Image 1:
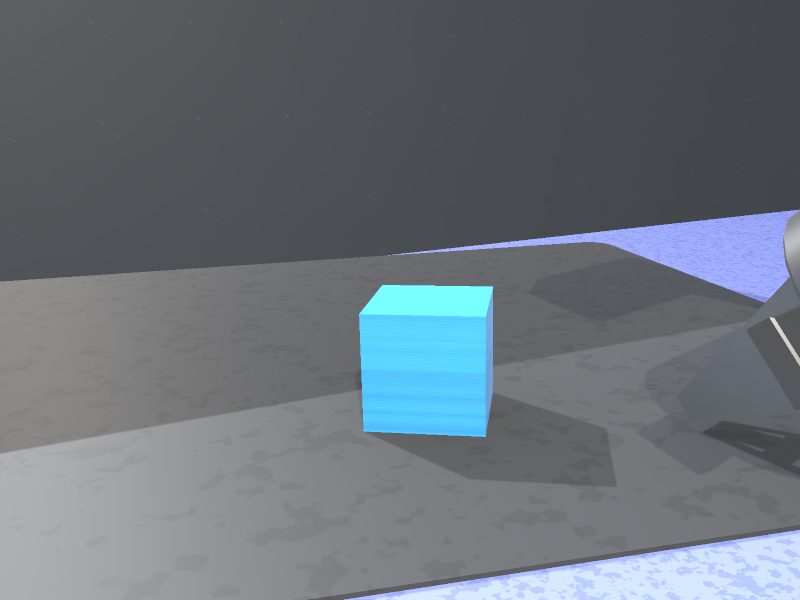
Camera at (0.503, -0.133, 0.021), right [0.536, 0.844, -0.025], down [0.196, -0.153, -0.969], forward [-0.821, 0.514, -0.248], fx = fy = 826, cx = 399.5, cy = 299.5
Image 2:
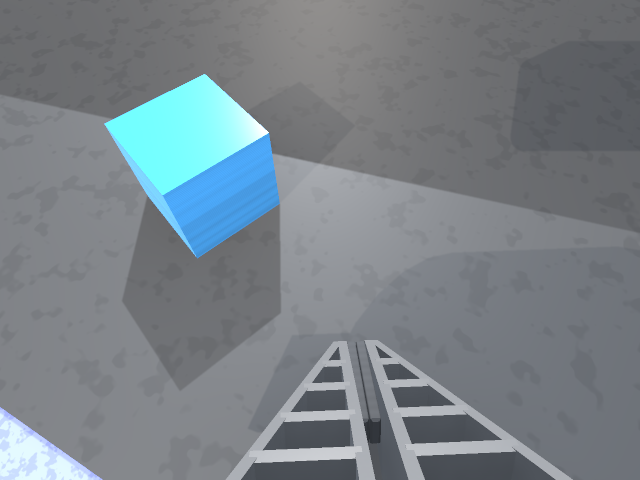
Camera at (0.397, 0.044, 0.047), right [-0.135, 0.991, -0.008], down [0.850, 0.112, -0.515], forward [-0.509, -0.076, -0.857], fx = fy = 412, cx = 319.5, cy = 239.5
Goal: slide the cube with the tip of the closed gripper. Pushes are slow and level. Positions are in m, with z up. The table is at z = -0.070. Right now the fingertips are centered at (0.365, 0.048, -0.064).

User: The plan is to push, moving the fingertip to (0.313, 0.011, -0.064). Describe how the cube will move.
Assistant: It slides, and turns counterclockwise by about 20° (seen from above).

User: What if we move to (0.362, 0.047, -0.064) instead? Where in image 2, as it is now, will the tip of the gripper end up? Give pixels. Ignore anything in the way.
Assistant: (353, 341)
